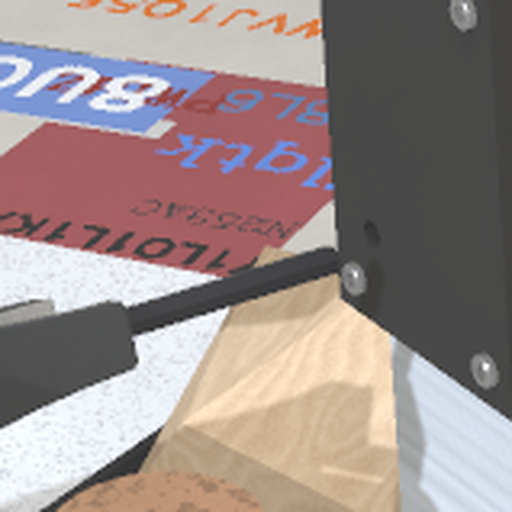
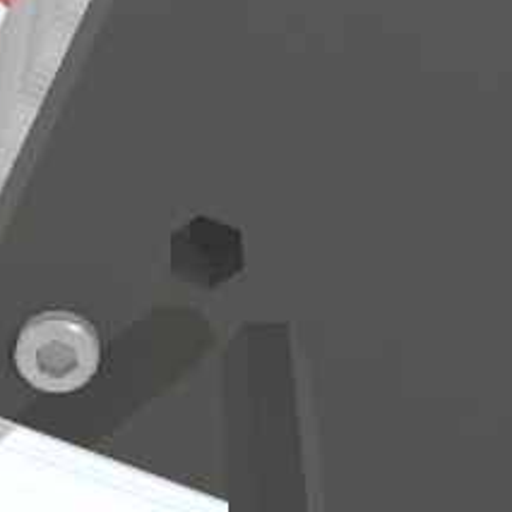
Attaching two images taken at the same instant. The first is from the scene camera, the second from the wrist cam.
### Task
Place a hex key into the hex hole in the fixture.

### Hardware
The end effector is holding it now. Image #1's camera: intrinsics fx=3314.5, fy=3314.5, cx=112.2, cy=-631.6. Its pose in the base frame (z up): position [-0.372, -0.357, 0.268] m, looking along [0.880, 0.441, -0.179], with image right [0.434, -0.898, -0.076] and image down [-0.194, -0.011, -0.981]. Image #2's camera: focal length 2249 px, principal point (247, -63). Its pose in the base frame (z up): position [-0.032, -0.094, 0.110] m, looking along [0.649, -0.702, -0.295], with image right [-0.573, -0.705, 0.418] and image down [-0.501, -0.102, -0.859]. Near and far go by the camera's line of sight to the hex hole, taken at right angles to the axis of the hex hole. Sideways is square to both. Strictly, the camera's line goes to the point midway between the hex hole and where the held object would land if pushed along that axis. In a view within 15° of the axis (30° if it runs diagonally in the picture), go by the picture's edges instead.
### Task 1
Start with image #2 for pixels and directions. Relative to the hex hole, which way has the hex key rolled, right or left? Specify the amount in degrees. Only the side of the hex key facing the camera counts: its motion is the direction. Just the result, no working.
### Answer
left, 21°
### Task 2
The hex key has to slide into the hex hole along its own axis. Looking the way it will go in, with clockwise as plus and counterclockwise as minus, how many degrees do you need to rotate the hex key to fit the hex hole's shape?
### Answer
+21°
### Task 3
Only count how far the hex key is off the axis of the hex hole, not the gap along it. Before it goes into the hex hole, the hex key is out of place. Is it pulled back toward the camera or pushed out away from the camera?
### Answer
Pushed out
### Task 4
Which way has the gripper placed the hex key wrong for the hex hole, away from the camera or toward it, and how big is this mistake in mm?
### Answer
Away from the camera, 1.5 mm.
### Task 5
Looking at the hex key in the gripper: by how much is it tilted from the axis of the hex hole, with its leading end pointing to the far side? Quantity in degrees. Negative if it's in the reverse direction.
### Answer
0
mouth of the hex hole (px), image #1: (372, 234)
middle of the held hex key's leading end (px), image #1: (333, 258)
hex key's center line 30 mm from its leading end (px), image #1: (147, 316)
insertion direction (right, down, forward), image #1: [0.89, -0.15, 0.44]
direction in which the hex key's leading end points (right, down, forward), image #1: [0.89, -0.15, 0.44]
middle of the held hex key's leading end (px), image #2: (264, 352)
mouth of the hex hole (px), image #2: (205, 253)
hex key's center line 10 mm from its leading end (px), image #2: (273, 460)
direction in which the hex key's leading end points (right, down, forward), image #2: [-0.03, -0.34, 0.94]
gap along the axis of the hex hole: 8.4 mm
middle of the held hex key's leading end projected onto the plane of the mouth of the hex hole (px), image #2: (258, 274)
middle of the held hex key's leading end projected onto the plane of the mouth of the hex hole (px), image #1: (383, 243)
